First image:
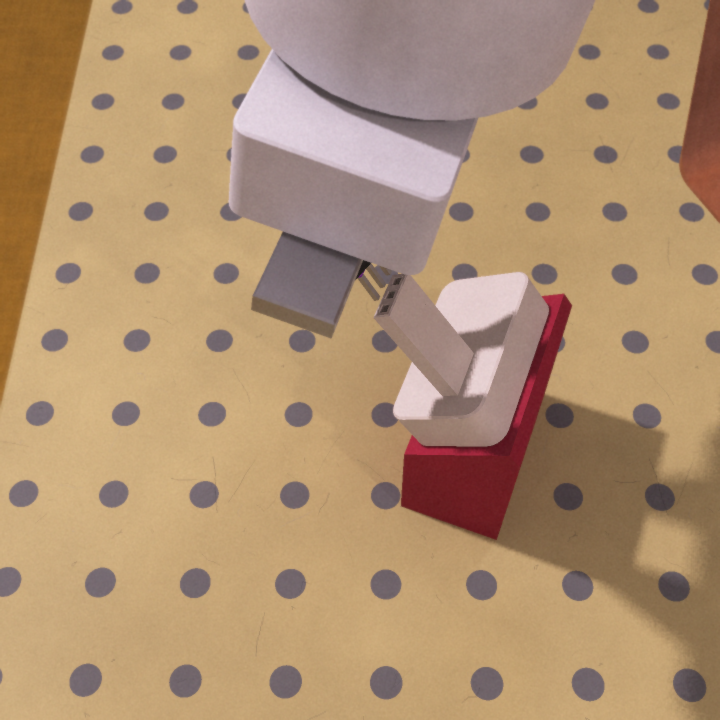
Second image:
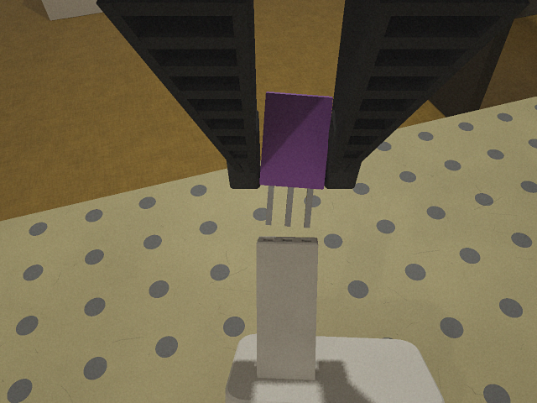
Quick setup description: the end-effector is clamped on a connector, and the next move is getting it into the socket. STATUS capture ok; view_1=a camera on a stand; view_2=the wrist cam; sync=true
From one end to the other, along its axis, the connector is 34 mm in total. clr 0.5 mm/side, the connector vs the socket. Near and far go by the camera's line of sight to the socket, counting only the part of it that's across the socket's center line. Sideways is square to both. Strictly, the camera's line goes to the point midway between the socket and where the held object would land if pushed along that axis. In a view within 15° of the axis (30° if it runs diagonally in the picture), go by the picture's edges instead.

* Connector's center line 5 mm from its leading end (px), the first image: (374,273)
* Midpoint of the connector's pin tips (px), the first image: (383,285)
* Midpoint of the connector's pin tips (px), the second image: (287,225)
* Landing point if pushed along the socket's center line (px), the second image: (287,239)
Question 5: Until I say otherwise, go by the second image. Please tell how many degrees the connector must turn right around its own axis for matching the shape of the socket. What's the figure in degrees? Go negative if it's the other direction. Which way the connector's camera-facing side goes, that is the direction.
-4.3
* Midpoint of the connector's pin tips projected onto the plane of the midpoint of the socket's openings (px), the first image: (390,294)
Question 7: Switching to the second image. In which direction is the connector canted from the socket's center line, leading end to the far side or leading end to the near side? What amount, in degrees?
Far side, 0.3 deg
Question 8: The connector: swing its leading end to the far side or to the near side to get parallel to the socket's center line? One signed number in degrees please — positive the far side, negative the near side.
-0.3
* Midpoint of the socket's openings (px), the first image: (390,294)
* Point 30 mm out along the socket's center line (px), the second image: (288,124)
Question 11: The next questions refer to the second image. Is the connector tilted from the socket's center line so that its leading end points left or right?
Left
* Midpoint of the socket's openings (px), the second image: (287,239)
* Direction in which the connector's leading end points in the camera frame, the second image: [-0.07, 0.98, 0.21]
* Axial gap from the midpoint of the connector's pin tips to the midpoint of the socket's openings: 4 mm
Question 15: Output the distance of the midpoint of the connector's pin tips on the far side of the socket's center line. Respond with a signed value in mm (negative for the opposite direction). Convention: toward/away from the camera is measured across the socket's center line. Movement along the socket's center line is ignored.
0
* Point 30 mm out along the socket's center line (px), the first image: (330,223)
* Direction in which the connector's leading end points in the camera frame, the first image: [0.52, 0.65, 0.55]
